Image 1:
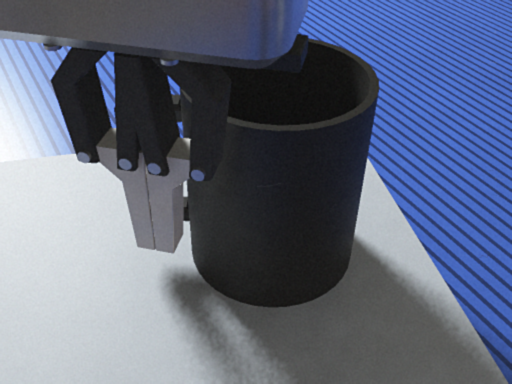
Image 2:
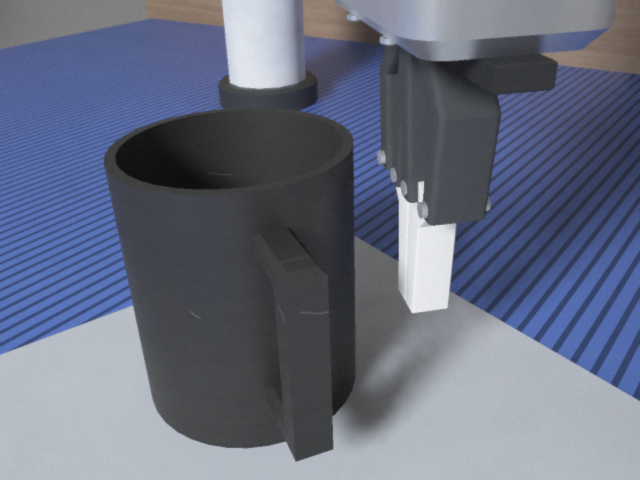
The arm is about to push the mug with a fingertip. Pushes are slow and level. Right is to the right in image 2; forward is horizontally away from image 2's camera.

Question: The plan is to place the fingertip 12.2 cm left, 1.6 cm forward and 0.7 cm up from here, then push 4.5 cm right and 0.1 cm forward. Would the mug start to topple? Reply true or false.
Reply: false

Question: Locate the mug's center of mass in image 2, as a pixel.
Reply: (250, 292)
